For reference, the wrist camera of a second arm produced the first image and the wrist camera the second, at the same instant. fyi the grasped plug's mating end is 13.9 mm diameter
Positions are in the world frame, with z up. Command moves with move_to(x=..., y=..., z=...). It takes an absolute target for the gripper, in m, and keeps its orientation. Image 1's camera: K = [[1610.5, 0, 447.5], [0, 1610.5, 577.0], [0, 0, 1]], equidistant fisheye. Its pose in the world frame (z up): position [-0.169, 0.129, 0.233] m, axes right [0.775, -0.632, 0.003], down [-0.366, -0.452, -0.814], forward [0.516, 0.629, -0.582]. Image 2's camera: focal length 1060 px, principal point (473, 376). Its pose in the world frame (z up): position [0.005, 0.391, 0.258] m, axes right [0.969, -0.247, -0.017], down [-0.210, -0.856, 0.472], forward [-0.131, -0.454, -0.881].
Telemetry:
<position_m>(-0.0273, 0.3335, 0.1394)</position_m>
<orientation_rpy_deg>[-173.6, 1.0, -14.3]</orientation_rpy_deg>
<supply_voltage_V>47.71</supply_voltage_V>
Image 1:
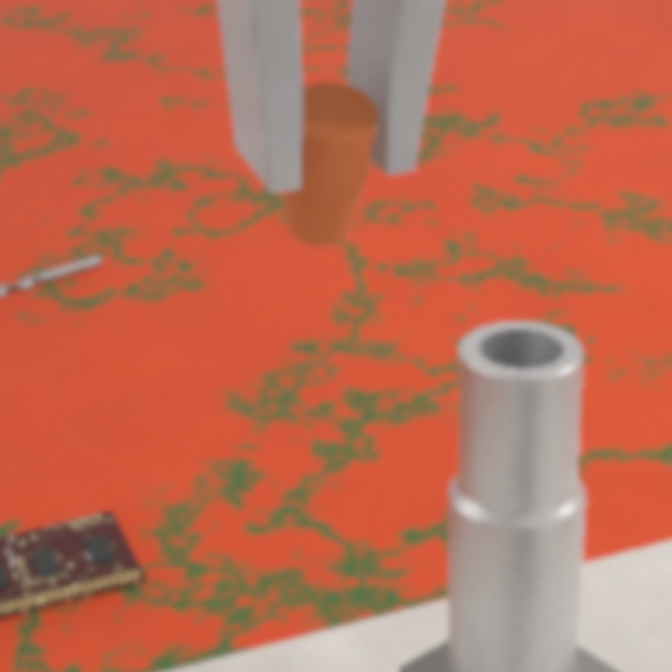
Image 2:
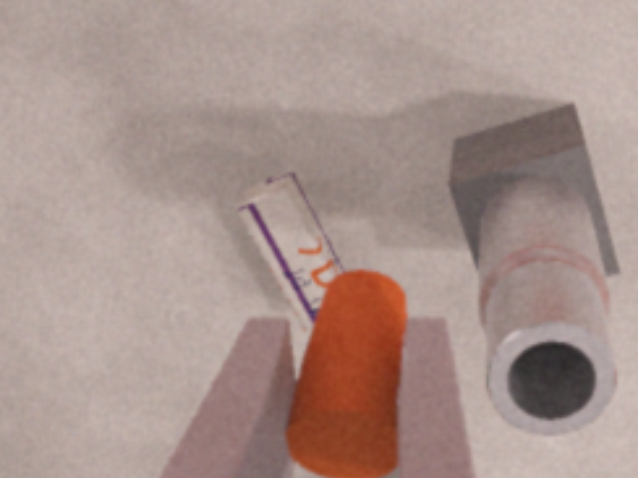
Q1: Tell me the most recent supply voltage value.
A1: 47.71 V
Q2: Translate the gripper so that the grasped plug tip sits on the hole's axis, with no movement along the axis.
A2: move_to(x=-0.0066, y=0.3046, z=0.1394)
